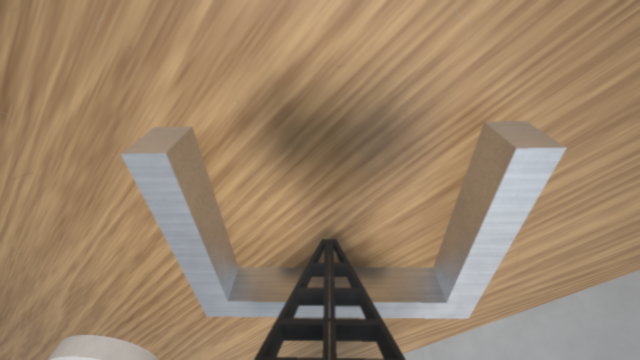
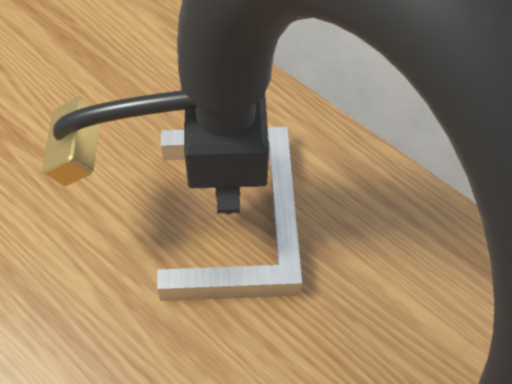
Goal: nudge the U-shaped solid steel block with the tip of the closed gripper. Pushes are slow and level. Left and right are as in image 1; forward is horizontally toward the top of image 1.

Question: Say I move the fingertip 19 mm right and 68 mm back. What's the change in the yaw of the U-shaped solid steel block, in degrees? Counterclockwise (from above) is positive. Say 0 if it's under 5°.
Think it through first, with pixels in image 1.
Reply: The push goes from (328, 241) to (355, 312).
In image 1, it goes mostly down.
The center of mass is at (335, 259).
The push's line passes through the center of mass.
Pushing down, through the center of mass, slides it with almost no turn.
Answer: 0

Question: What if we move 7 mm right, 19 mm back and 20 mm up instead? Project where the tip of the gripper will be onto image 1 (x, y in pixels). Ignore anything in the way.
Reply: (341, 299)

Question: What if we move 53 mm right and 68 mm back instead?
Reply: (407, 313)
